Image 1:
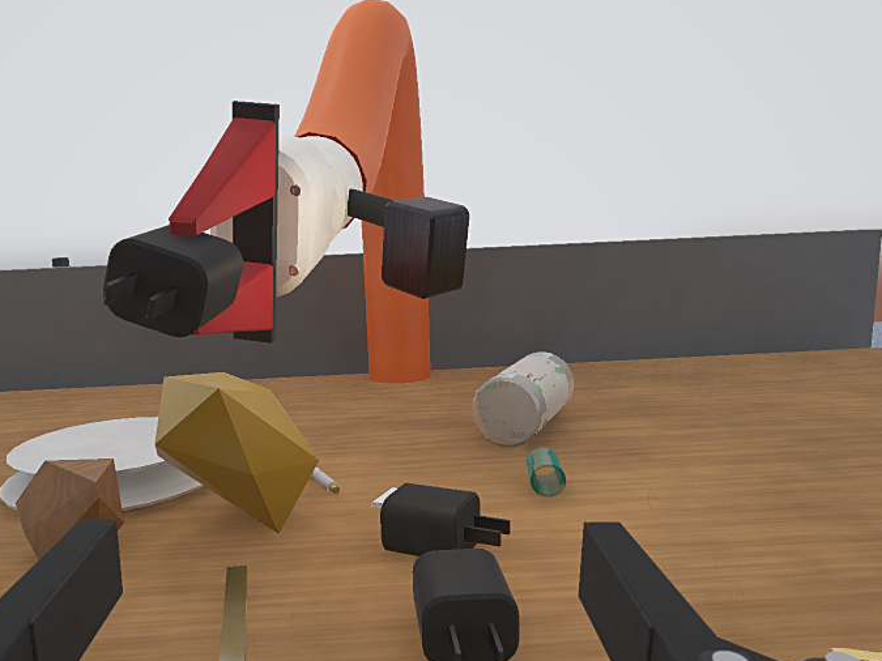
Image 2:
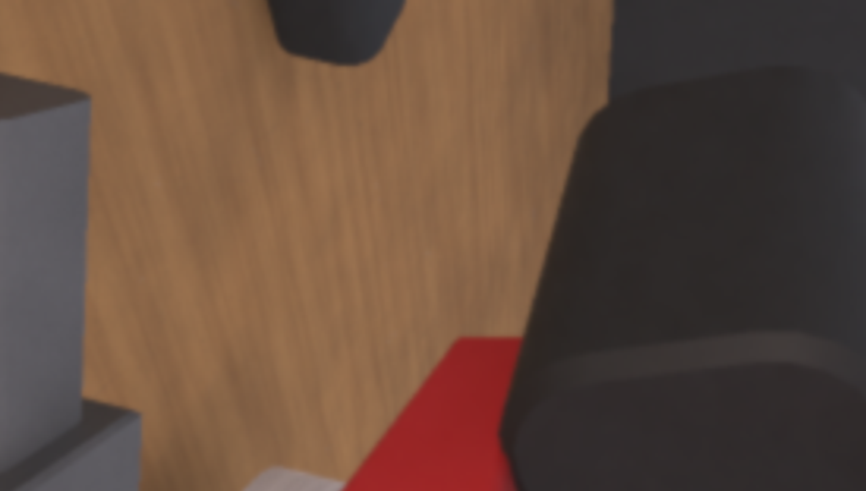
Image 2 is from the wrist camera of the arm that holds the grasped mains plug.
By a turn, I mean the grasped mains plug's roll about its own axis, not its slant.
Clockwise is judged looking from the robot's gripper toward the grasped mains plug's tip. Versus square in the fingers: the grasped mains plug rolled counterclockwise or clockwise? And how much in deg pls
counterclockwise, 12°
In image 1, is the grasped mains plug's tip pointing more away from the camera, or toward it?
toward
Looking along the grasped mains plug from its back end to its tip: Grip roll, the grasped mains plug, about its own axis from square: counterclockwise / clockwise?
counterclockwise
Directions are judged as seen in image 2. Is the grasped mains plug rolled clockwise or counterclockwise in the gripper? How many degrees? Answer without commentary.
counterclockwise, 12°
